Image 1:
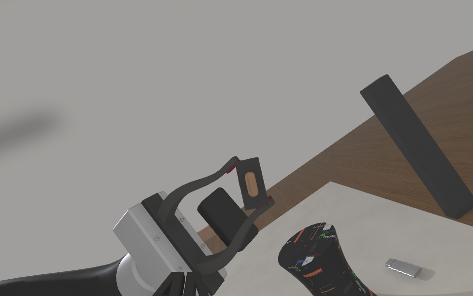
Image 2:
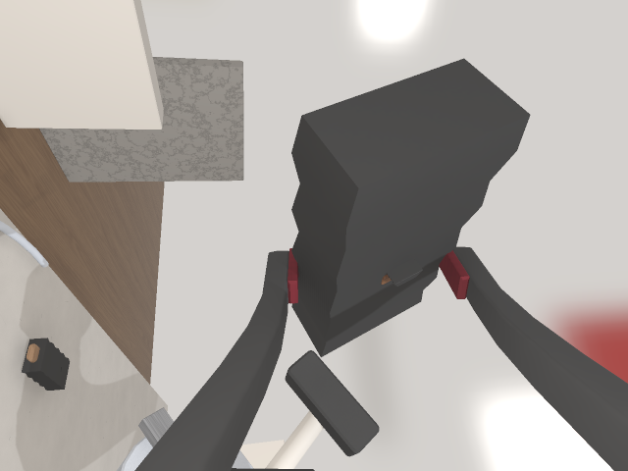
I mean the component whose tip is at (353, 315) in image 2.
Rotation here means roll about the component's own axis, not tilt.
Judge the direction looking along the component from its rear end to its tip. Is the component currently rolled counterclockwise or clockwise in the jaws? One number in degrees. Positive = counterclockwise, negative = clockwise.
+28
